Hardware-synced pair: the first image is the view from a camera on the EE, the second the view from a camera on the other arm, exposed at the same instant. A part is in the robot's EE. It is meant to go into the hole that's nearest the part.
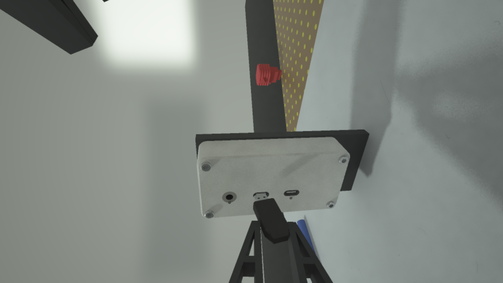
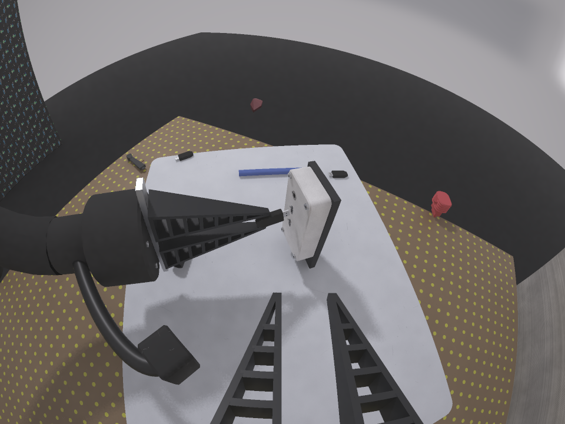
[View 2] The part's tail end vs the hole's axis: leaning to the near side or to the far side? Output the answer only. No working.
Far side

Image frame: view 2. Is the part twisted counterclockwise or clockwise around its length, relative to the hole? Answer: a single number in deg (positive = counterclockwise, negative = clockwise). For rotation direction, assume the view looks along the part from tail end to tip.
0

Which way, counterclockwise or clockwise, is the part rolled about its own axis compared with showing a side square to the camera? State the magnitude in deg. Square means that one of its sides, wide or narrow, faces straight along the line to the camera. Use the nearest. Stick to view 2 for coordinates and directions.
Can't tell exactly from this view: somewhere between 22° counterclockwise and 76° counterclockwise. I'd look again from closer, or from another side.

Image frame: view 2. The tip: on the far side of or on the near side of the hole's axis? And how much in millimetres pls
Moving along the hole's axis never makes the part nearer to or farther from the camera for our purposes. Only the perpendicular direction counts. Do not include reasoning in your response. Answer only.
3.7 mm to the near side

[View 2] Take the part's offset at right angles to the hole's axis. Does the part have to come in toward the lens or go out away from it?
out

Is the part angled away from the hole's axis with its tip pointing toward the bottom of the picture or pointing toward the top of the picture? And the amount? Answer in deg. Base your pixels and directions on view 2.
6° up

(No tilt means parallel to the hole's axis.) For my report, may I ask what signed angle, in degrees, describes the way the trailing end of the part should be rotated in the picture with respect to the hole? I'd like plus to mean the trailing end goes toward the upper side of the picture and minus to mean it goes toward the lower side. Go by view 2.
+6°

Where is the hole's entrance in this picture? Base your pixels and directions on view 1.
[261, 195]

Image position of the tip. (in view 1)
[259, 195]

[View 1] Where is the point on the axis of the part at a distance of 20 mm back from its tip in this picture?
[271, 219]

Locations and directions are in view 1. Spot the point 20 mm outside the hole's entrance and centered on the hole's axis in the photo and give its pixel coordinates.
[267, 218]

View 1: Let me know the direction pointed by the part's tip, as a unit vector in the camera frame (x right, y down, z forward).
[-0.30, -0.47, 0.83]

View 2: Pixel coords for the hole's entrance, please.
[291, 209]

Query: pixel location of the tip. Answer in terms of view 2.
[289, 212]

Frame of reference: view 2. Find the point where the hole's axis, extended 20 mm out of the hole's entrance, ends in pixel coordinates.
[272, 214]

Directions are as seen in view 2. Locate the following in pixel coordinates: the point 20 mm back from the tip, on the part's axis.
[269, 218]

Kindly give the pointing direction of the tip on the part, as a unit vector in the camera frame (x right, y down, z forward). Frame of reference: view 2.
[0.94, -0.32, 0.14]

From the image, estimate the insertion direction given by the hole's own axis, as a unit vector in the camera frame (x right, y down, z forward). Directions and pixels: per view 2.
[0.94, -0.21, 0.27]

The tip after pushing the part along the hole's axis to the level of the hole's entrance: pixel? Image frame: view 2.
[293, 211]

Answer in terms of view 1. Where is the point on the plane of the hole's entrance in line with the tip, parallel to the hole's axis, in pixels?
[258, 191]

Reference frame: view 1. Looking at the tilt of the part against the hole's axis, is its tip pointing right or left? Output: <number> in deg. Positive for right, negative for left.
-9

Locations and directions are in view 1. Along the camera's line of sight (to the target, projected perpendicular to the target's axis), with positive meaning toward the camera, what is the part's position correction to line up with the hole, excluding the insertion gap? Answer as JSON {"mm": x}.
{"mm": -3.9}
